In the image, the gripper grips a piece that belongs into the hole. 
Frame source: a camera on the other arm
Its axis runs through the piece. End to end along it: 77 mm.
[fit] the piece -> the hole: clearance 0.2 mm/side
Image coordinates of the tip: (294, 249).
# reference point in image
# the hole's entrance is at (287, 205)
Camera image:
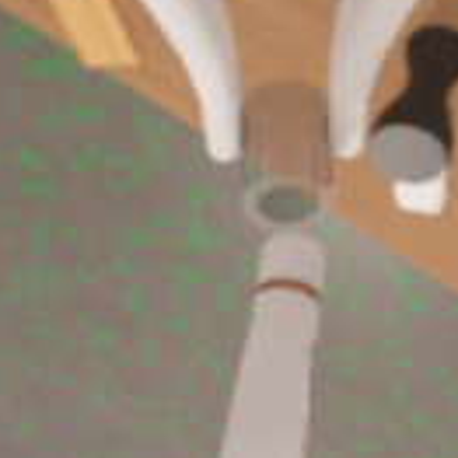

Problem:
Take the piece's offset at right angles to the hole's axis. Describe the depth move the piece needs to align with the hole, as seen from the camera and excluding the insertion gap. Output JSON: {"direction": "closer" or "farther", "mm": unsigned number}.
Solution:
{"direction": "closer", "mm": 1.7}
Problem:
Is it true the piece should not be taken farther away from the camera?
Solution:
Yes
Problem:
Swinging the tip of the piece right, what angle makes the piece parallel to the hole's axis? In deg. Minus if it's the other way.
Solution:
-8
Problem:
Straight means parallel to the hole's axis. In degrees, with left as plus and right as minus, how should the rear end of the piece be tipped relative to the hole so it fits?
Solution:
-8°
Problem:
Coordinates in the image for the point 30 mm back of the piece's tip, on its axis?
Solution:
(270, 420)
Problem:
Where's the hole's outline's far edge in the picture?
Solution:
(288, 223)
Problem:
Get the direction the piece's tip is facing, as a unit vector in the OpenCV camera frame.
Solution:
[0.11, -0.79, 0.60]
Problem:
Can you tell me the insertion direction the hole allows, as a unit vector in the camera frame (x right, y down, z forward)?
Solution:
[-0.04, -0.75, 0.66]
